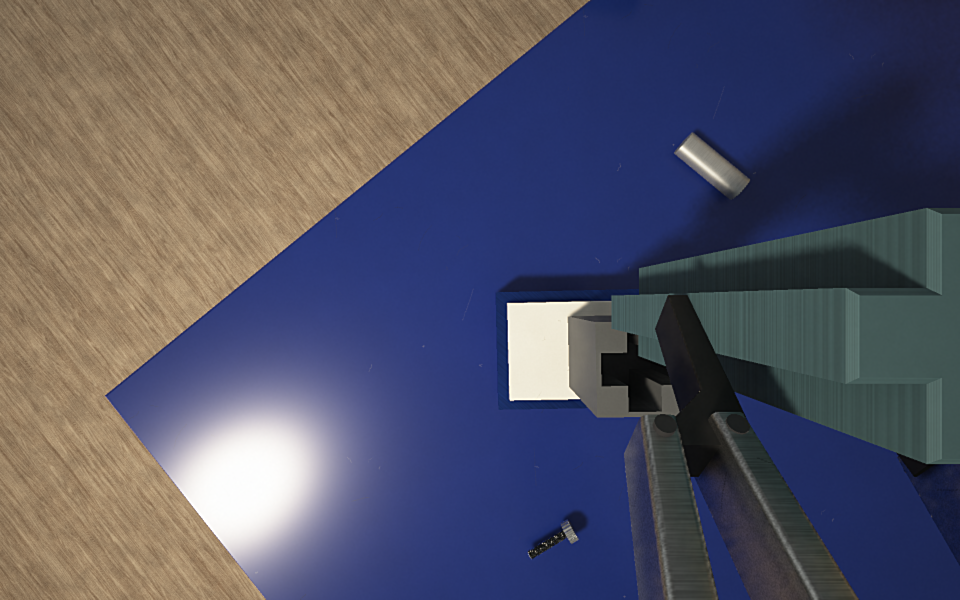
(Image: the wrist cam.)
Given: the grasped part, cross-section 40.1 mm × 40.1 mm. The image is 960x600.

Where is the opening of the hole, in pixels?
[644, 368]
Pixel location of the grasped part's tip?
[654, 312]
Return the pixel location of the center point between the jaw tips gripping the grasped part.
[749, 312]
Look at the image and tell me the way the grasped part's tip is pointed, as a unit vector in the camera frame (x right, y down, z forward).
[0.02, 0.00, 1.00]
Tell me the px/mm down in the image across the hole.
2.1
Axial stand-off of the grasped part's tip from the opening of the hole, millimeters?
7 mm
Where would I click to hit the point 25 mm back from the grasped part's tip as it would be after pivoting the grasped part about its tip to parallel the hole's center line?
[676, 313]
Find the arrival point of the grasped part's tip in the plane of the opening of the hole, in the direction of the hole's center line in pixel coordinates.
[649, 311]
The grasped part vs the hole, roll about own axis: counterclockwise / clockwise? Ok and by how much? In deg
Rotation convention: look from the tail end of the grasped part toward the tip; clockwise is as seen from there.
1 deg clockwise
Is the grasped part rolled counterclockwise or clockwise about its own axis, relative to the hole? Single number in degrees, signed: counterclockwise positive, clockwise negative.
-1
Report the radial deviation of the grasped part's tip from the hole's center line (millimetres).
27
